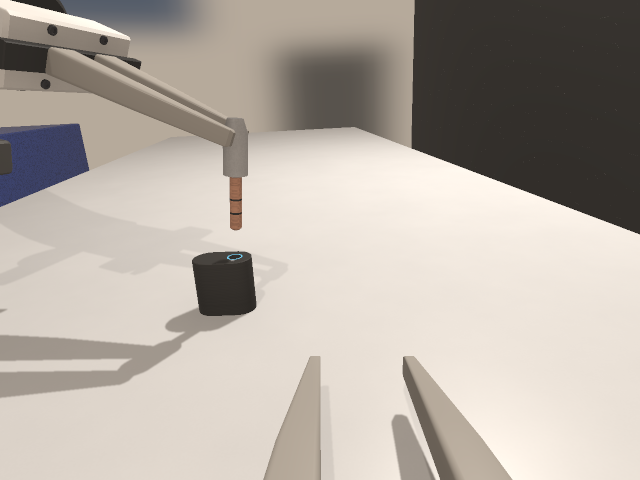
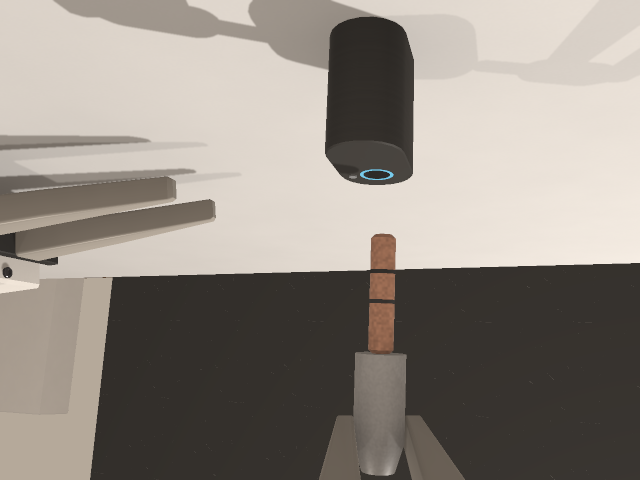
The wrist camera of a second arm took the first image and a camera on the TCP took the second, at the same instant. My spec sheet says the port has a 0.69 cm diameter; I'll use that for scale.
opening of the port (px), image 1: (234, 256)
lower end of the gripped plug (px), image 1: (235, 229)
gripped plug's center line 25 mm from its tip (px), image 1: (235, 184)
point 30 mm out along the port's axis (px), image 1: (228, 204)
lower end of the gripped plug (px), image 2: (383, 234)
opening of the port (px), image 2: (376, 174)
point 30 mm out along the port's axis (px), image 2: (373, 289)
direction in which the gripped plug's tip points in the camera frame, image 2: [0.04, -0.99, 0.11]
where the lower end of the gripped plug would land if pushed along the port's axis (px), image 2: (384, 176)
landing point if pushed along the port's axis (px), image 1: (238, 255)

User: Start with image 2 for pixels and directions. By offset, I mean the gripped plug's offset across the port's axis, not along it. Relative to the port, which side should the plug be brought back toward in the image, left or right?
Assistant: Left

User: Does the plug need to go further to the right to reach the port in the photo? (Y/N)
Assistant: N

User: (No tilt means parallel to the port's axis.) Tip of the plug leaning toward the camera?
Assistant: Yes

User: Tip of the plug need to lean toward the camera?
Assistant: No

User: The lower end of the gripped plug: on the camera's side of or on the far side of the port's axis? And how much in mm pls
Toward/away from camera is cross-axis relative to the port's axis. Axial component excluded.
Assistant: 1.6 mm to the far side

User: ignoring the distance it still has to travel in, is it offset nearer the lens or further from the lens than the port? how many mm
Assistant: further from the lens, 1.6 mm
